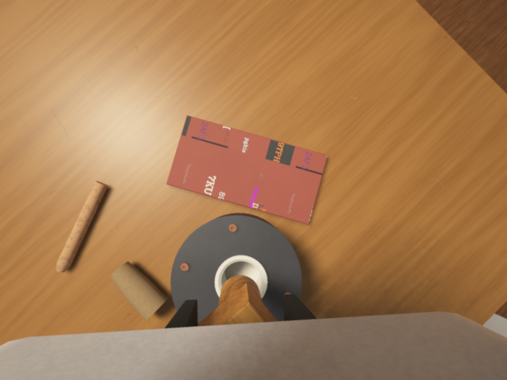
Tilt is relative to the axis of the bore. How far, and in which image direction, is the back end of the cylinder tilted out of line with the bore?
3° to the right

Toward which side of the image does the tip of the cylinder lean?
Left

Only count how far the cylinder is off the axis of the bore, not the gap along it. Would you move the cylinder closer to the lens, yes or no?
No

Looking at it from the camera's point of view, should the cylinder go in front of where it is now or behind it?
behind

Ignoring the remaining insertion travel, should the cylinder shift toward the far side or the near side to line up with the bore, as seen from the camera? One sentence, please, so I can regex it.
It should shift toward the far side.
